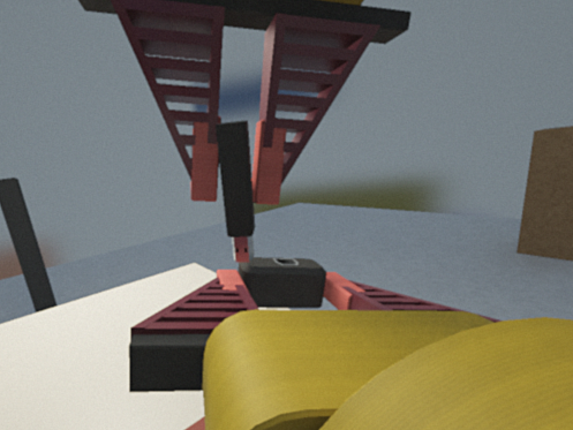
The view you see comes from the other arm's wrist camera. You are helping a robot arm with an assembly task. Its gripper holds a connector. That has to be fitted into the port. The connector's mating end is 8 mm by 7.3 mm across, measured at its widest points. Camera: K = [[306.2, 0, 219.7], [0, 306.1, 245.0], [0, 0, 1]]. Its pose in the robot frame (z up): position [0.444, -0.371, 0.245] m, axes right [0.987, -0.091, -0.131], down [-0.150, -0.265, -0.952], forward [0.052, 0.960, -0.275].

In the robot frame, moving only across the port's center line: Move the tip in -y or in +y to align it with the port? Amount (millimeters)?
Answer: +y, 6.4 mm

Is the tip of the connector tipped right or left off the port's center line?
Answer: right

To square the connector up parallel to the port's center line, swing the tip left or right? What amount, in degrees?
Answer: left, 8°

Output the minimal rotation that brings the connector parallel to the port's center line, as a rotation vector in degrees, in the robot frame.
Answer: [-9, 10, 2]

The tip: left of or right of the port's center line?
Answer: left

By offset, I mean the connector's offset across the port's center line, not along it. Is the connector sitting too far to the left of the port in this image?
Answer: Yes

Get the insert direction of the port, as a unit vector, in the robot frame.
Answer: [-0.19, -0.02, -0.98]

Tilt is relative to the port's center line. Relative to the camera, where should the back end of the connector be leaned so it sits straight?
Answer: Away from the camera

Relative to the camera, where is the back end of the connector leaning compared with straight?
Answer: Toward the camera

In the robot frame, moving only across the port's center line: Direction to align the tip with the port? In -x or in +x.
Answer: +x

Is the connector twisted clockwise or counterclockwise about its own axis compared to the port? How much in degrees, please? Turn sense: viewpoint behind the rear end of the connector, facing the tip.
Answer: Can't tell exactly from this view: somewhere between 36° clockwise and 7° clockwise. I'd look again from closer, or from another side.

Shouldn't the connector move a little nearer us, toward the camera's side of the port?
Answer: No

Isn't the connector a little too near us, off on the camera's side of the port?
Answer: Yes
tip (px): (243, 258)
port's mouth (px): (286, 261)
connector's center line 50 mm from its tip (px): (232, 131)
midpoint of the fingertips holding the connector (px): (234, 201)
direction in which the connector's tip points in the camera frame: [0.11, 0.91, 0.40]
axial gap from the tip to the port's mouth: 2.8 mm
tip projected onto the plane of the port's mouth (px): (243, 265)
